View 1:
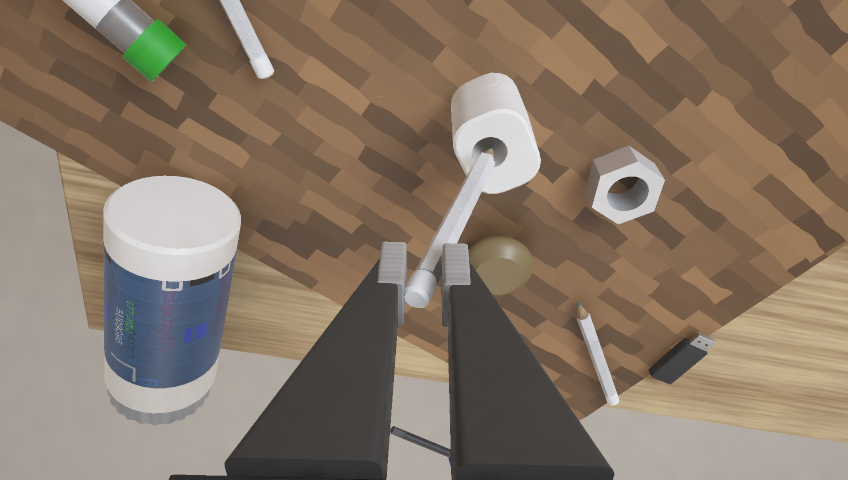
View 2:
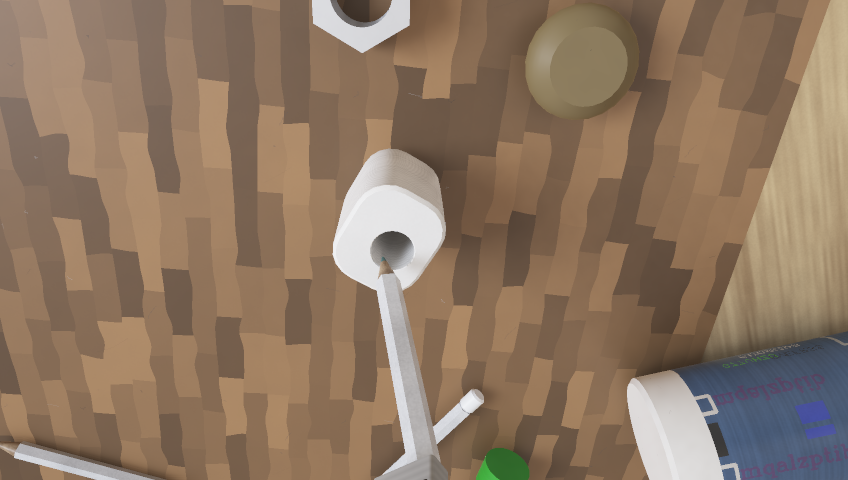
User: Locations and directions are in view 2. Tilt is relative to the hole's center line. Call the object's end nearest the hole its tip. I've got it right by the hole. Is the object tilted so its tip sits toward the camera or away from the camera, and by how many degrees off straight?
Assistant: Tip toward the camera, 14°
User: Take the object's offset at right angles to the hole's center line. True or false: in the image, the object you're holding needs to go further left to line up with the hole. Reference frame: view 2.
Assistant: False
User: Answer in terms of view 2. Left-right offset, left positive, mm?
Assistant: 3.2 mm
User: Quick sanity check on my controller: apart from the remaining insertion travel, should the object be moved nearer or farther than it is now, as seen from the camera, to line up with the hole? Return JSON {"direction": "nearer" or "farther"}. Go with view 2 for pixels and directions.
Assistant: {"direction": "nearer"}
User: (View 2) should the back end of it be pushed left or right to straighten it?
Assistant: left
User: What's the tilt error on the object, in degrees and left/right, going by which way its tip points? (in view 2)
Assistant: 10° left
